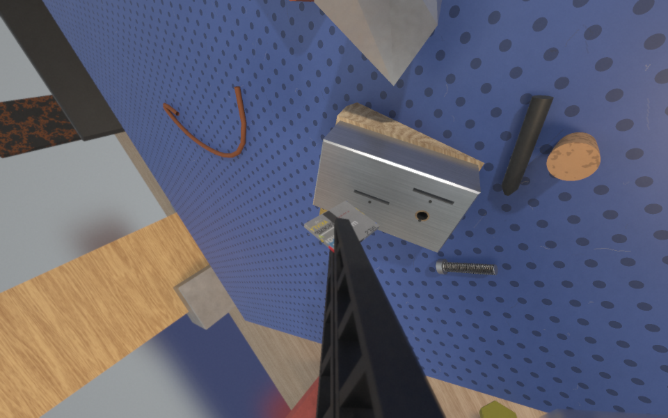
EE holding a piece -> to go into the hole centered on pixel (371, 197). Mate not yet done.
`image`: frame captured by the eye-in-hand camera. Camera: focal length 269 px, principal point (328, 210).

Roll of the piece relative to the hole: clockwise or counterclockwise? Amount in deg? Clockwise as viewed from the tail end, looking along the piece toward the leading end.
1.1 degrees clockwise
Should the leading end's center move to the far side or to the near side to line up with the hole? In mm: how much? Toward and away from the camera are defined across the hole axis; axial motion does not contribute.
12 mm to the far side
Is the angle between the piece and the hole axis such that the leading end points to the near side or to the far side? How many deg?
2.8 degrees to the far side
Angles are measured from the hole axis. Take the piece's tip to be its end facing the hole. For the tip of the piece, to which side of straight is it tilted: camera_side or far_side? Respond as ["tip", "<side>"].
["tip", "far_side"]
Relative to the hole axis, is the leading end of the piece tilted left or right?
right
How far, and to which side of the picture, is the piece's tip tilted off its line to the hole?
22.1° to the right
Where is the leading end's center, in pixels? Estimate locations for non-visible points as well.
(361, 213)
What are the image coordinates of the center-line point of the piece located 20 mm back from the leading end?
(338, 229)
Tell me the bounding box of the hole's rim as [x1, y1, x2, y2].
[353, 189, 389, 205]
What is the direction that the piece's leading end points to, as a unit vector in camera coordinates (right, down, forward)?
[0.66, -0.38, 0.65]
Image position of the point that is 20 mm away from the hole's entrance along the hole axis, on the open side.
(363, 216)
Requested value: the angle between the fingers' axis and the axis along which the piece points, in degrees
43.2
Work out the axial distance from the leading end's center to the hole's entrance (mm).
32
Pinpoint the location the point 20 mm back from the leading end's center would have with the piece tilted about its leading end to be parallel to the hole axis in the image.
(350, 238)
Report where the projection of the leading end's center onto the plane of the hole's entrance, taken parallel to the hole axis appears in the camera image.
(375, 182)
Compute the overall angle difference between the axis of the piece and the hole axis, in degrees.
22.3
